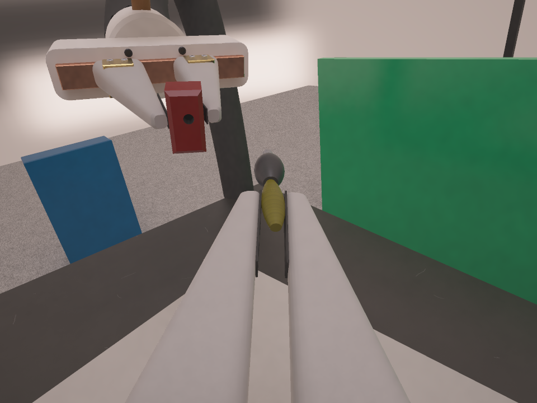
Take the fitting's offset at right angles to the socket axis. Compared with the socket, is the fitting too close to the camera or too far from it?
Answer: Too far

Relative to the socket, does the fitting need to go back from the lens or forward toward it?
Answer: Forward toward the lens, 16.7 mm.

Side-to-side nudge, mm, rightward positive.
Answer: -29.3 mm

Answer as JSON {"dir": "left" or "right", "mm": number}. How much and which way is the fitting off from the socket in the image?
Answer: {"dir": "right", "mm": 29.3}

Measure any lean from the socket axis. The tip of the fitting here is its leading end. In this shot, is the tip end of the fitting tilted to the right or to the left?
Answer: It's tilted to the right.

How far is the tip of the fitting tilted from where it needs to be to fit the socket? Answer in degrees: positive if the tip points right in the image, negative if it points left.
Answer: +8°

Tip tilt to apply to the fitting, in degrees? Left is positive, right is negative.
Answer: +8°
